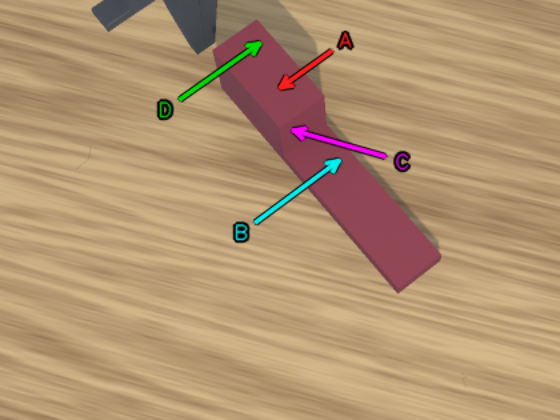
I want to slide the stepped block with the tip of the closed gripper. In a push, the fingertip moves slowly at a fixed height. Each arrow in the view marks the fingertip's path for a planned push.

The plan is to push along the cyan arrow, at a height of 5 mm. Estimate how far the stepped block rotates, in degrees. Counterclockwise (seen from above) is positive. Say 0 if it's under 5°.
25

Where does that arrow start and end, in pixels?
From (256, 221) to (338, 161)
